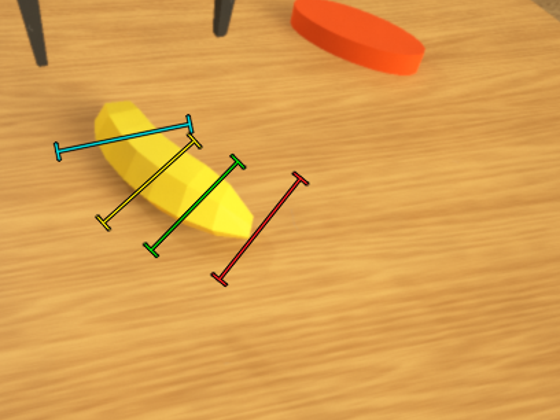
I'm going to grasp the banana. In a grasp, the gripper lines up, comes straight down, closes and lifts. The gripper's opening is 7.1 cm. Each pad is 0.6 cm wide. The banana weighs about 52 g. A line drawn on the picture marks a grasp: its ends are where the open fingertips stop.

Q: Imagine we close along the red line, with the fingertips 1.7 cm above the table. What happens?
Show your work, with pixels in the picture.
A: Open fingertips: (219, 279) and (300, 178)
Way in: clear.
Between the pads: nothing. They close 1.1 cm to the side of it.
Answer: The fingers miss it, and close on air.
